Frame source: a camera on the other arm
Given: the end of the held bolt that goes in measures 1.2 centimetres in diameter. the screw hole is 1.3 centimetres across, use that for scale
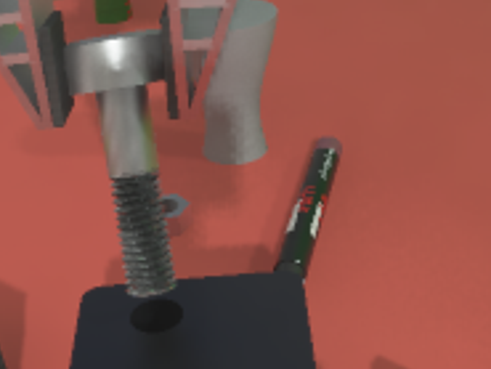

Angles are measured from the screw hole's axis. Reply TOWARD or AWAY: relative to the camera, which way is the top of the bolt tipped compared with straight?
AWAY
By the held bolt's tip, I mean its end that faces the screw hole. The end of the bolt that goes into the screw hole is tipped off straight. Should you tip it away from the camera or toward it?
away
